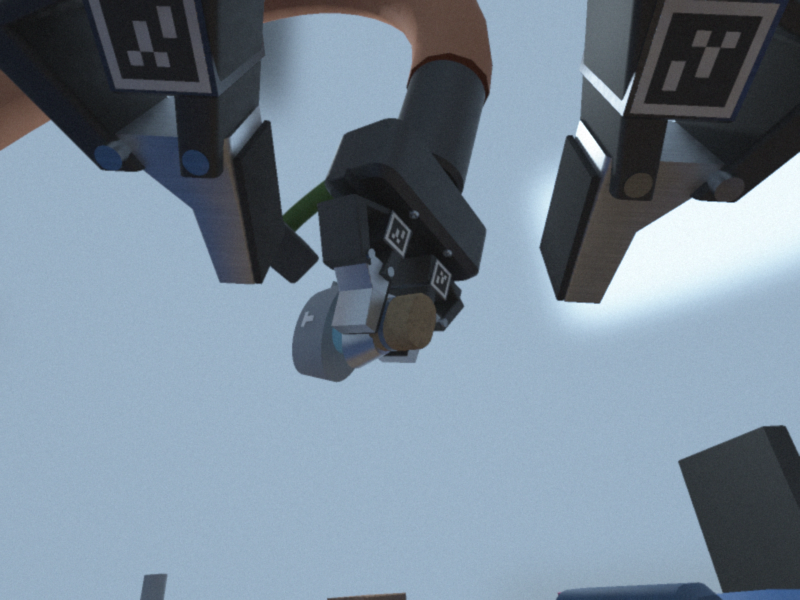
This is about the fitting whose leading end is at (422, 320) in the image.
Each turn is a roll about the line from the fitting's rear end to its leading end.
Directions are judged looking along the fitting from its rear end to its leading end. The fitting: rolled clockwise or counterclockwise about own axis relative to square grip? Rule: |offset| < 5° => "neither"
neither

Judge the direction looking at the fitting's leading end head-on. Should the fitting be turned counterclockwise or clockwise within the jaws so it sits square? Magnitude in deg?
Clockwise, 3°

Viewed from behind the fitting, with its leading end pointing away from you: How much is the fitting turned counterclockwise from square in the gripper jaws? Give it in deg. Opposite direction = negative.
-3
